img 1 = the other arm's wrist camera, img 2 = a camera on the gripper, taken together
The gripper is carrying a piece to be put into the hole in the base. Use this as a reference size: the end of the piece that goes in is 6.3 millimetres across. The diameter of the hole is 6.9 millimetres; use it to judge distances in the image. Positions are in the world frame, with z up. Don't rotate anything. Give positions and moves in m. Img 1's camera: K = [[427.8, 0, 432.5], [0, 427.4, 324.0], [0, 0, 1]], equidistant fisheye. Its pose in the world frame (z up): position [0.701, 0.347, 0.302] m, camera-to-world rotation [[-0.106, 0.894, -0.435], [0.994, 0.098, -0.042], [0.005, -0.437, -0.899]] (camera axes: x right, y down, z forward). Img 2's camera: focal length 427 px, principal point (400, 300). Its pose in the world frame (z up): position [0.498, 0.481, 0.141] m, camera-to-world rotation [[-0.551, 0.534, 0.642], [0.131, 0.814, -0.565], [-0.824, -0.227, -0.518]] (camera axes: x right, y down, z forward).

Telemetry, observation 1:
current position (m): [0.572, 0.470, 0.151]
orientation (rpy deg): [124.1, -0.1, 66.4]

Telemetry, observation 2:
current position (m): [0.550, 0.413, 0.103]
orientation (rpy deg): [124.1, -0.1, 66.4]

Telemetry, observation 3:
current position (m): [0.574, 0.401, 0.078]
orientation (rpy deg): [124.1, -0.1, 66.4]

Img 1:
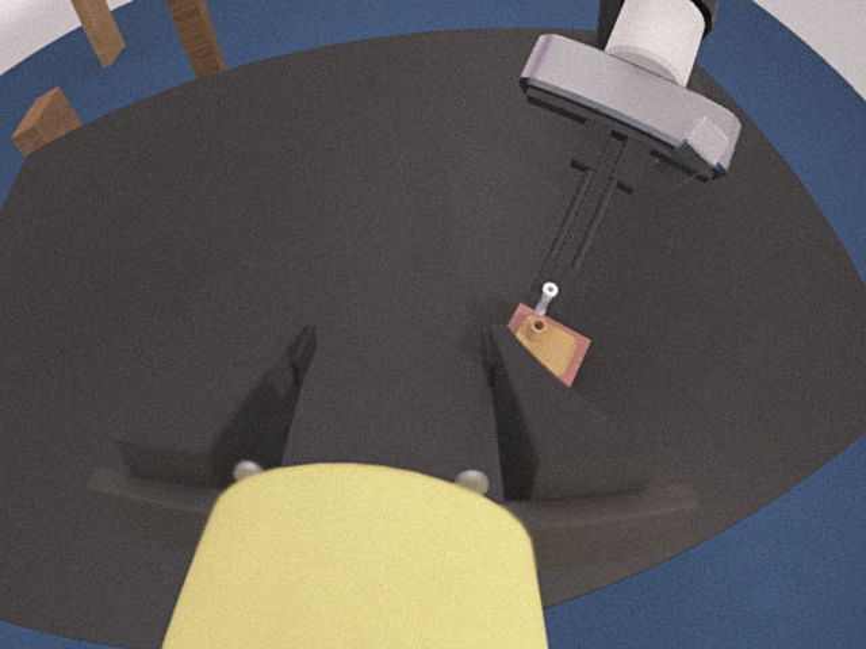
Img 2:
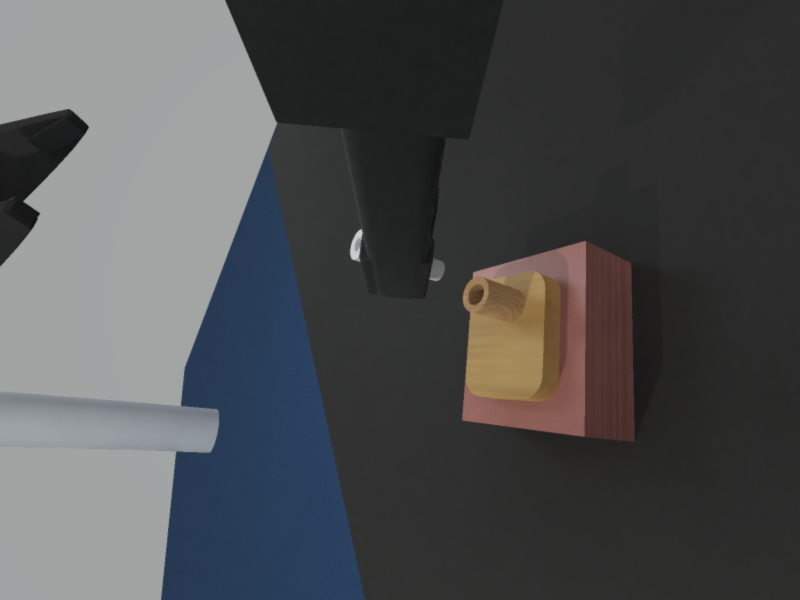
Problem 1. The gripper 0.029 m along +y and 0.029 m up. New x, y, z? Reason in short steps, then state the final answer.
Now at [0.574, 0.401, 0.078]
Move by [0.000, 0.029, 0.029]
x: 0.574 + 0.000 = 0.574
y: 0.401 + 0.029 = 0.430
z: 0.078 + 0.029 = 0.107
Answer: [0.574, 0.430, 0.107]

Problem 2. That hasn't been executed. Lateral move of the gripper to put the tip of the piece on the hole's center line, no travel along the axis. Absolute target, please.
[0.576, 0.404, 0.078]
